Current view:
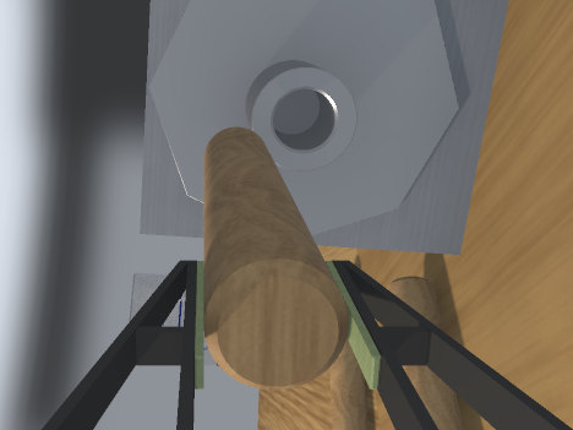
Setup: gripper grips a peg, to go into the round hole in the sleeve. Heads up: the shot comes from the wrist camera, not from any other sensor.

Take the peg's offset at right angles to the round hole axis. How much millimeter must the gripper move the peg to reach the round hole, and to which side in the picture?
24 mm to the right
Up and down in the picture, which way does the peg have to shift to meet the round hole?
Up
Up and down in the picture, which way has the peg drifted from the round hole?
Down
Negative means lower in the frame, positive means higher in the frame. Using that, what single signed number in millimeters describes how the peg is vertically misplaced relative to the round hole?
-11 mm
